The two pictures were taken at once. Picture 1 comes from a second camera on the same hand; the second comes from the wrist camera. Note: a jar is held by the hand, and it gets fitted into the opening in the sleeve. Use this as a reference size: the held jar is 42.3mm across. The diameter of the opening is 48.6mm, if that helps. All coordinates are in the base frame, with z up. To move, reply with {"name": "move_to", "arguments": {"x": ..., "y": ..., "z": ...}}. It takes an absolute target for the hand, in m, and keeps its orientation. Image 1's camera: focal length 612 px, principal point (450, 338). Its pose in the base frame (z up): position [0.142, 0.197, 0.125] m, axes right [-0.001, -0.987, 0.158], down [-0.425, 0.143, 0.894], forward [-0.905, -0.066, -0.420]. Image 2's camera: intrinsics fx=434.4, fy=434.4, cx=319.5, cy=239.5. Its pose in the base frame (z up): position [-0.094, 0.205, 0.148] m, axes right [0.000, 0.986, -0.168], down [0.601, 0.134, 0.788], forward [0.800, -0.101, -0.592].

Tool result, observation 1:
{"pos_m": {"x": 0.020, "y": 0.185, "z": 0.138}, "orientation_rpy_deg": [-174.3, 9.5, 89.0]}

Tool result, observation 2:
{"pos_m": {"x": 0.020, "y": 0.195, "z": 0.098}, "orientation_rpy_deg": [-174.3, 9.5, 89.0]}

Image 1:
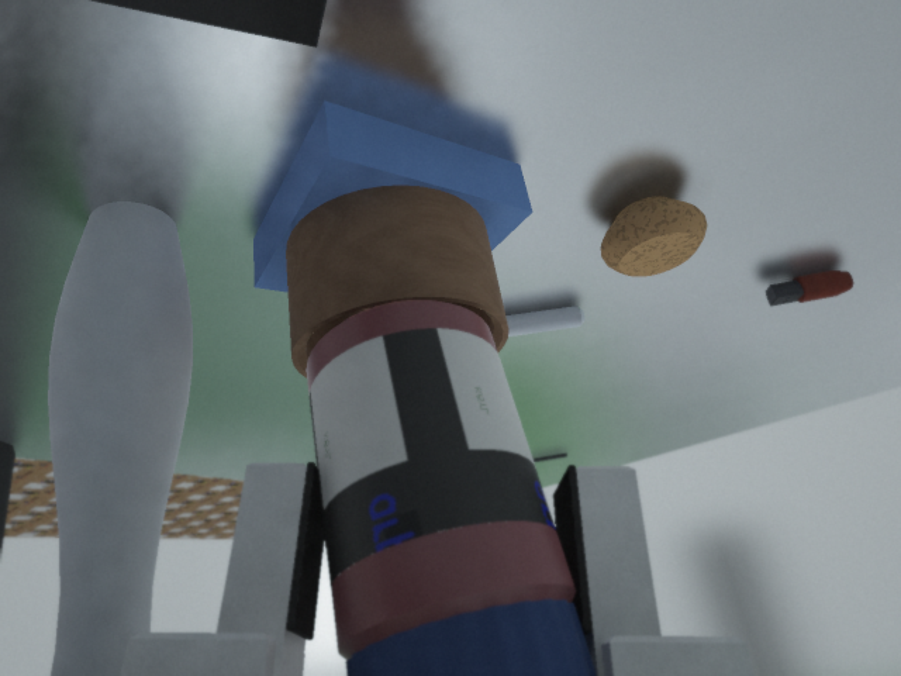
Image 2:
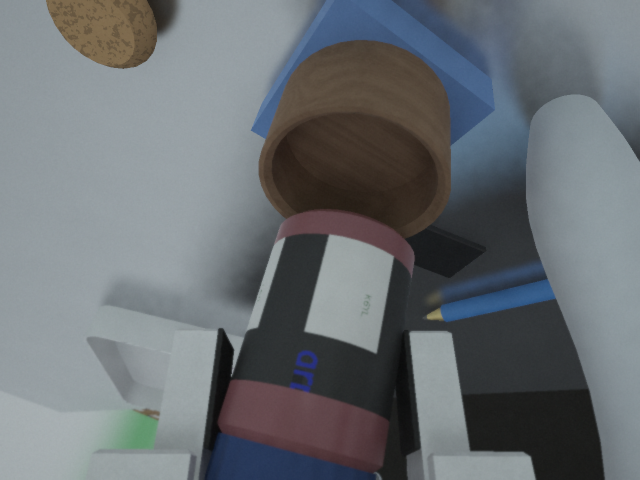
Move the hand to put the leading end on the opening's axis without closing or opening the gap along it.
{"name": "move_to", "arguments": {"x": 0.004, "y": 0.195, "z": 0.098}}

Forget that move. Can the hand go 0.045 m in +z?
{"name": "move_to", "arguments": {"x": 0.020, "y": 0.195, "z": 0.143}}
